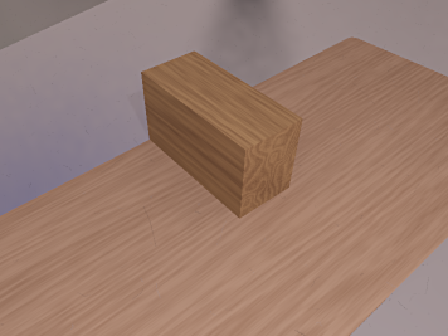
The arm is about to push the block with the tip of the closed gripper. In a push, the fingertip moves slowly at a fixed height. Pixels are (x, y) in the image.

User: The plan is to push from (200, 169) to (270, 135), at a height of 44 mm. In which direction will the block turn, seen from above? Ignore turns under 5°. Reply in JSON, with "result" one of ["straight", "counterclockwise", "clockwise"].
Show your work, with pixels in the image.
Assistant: In the image, it goes mostly right.
The center of mass is at (215, 130). Projected to the push's height, it's at (215, 122).
The push's line passes below the center of mass.
Pushing right, below the center of mass, turns it counterclockwise.
Answer: {"result": "counterclockwise"}
